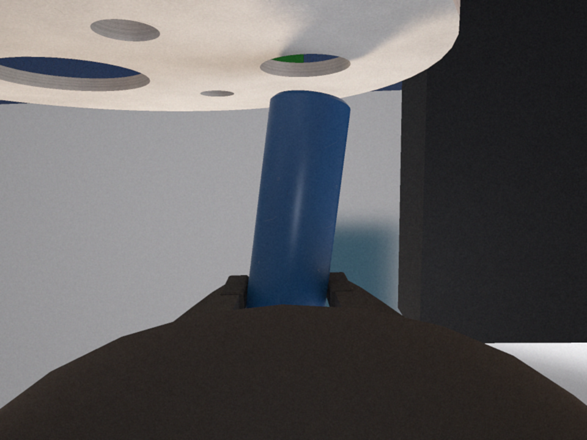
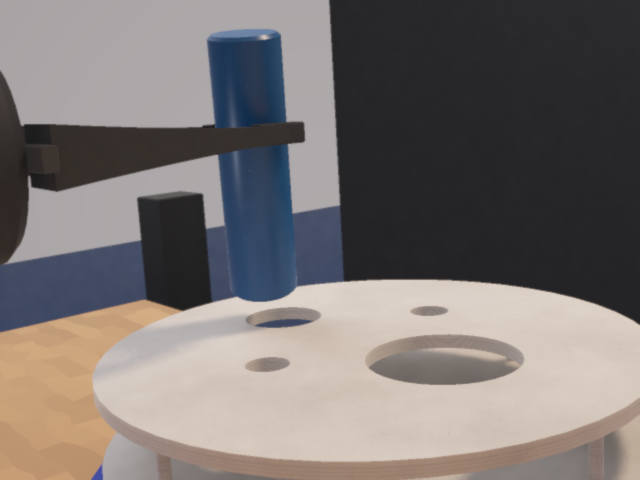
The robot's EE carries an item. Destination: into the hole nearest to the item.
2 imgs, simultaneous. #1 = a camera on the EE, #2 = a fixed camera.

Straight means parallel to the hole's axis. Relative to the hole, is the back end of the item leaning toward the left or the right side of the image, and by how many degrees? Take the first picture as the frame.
Toward the left side, 8 degrees
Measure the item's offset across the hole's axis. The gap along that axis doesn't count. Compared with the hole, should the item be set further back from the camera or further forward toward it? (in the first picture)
Further back
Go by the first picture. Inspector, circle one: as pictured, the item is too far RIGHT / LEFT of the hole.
Right
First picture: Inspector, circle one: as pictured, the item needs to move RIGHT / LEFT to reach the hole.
Left
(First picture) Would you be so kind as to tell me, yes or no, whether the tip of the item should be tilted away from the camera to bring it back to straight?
No
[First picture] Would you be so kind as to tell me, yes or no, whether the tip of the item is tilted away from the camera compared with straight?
Yes
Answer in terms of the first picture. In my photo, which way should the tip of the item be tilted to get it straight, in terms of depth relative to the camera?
Toward the camera
